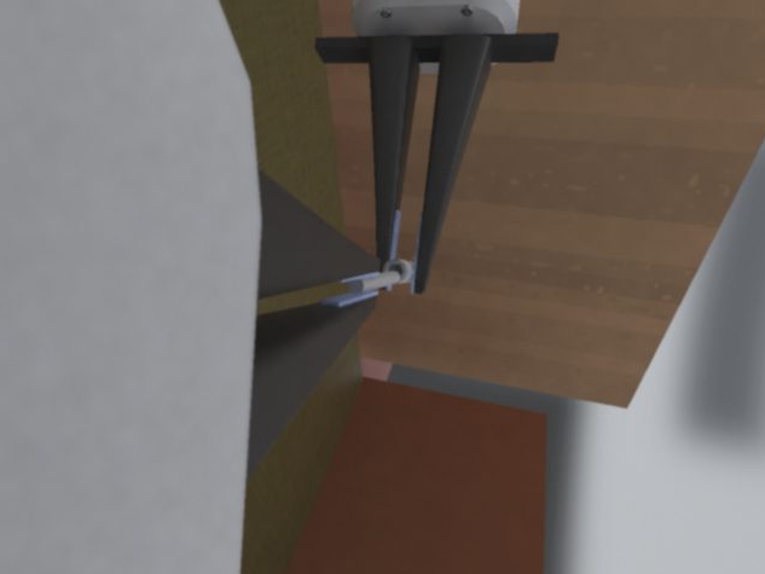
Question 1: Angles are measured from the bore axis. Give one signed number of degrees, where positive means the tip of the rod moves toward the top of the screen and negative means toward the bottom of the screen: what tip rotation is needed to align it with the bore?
-3
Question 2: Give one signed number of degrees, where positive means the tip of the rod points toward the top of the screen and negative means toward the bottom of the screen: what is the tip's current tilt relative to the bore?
3
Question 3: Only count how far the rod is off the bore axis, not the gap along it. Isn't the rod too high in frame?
No
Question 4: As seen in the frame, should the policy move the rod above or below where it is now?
Above
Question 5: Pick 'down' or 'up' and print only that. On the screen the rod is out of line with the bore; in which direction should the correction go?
up
